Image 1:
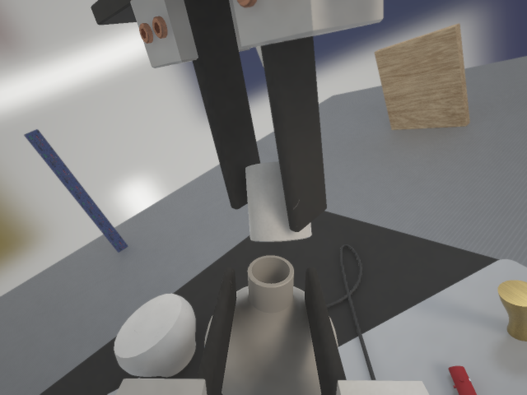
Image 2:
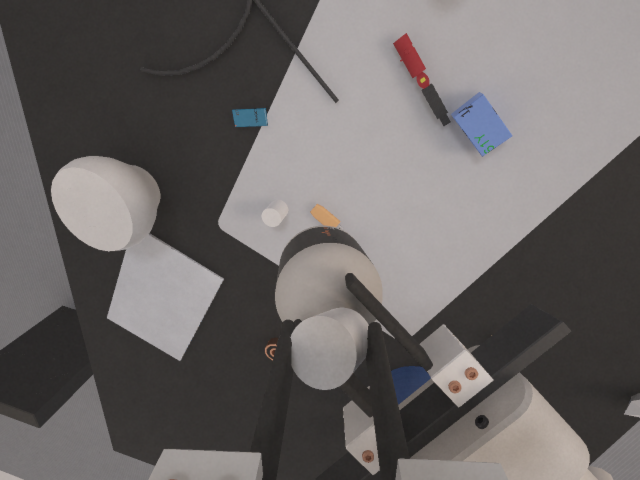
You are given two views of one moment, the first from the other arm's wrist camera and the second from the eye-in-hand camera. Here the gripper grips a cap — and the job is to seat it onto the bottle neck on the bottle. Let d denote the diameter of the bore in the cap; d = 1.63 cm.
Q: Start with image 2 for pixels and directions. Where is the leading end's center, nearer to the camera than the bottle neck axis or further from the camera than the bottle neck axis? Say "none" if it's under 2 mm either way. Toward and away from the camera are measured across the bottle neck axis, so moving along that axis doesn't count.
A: nearer
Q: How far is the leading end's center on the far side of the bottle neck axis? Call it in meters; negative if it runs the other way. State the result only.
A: -0.0042
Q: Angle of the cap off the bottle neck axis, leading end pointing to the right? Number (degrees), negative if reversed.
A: 18
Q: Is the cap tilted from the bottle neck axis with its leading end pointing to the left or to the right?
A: right
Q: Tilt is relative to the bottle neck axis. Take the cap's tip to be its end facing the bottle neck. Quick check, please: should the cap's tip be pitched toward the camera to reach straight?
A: Yes
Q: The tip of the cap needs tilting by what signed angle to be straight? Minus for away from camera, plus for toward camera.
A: +24°
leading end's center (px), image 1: [280, 237]
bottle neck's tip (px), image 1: [270, 269]
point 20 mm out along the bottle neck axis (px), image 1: [270, 218]
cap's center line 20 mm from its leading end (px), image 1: [276, 176]
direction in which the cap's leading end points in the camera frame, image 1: [0.07, 1.00, -0.04]
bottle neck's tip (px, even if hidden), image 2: [338, 332]
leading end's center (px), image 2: [343, 337]
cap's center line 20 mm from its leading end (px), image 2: [324, 349]
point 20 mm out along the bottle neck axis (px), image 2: [345, 364]
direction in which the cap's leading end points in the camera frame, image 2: [0.32, 0.09, 0.94]
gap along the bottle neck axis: 0.0109 m
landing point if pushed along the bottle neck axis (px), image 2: [339, 321]
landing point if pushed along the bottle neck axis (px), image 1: [280, 263]
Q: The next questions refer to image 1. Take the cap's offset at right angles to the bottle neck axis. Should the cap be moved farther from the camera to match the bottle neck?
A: No
